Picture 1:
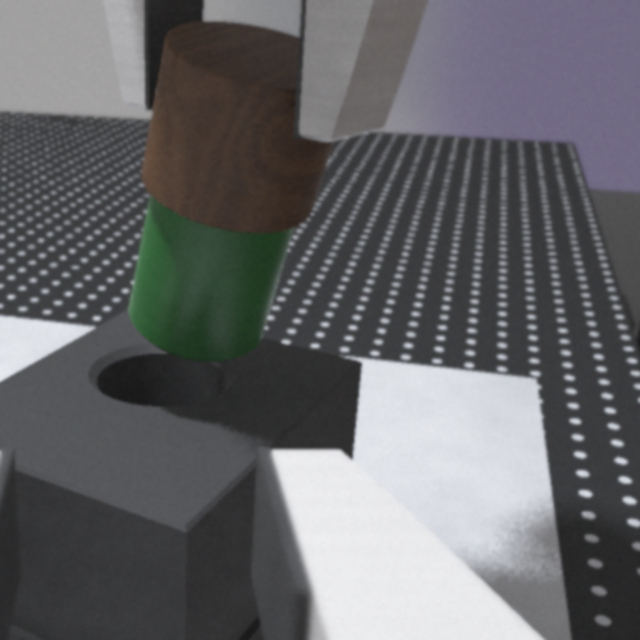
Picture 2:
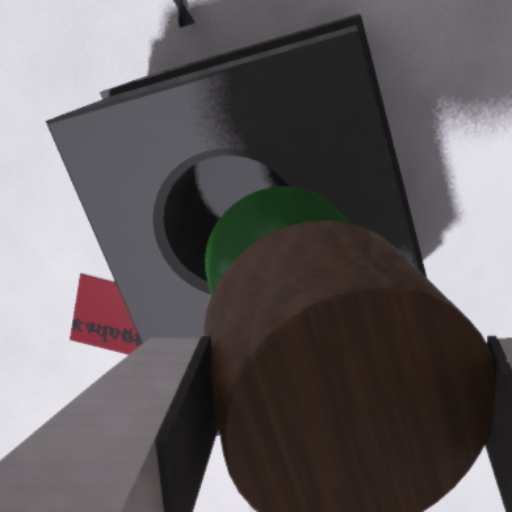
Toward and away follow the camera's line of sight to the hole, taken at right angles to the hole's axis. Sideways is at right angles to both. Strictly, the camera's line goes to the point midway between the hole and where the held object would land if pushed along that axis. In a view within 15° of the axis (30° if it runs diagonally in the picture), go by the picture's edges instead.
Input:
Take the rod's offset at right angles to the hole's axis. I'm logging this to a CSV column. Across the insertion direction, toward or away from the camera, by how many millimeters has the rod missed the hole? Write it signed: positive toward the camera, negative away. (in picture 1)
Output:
10.3

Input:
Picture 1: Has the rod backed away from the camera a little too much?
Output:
No

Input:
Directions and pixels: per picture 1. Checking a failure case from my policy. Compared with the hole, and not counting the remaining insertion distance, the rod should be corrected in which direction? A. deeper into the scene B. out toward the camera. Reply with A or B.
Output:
A

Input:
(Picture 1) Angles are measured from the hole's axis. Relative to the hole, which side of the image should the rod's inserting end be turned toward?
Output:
Right

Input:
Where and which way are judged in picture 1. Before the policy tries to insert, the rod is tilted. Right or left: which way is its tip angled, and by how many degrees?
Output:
Left, 10 degrees

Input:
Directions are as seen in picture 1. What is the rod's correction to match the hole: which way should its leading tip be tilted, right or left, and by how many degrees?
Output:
Right, 10 degrees

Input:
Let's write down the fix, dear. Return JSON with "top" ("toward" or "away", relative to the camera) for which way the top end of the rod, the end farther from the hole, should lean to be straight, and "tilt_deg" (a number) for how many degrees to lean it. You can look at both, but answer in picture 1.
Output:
{"top": "away", "tilt_deg": 11}

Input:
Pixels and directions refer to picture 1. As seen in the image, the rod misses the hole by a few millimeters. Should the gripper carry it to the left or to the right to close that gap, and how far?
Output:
To the left, 7.9 mm
